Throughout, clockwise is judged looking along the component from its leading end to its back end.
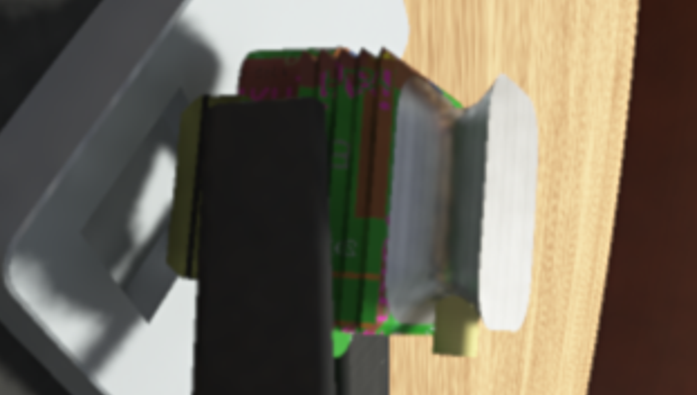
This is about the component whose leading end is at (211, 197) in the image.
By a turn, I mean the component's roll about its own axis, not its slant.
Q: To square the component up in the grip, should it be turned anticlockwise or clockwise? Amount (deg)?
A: 27° anticlockwise

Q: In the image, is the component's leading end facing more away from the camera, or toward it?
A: Away
